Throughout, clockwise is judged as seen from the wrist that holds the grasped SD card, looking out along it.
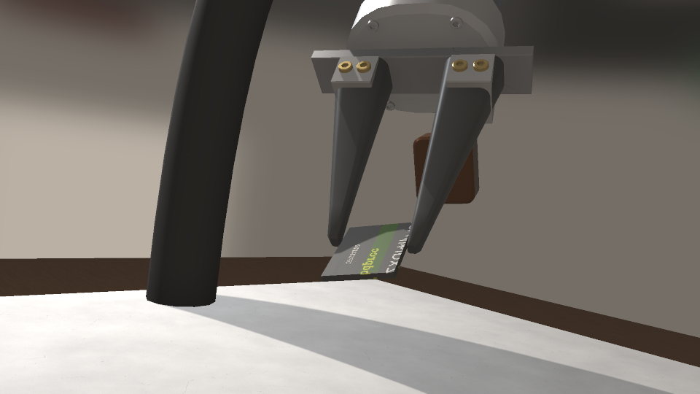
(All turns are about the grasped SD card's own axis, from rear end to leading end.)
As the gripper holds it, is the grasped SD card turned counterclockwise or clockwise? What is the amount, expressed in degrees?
Clockwise, 9°
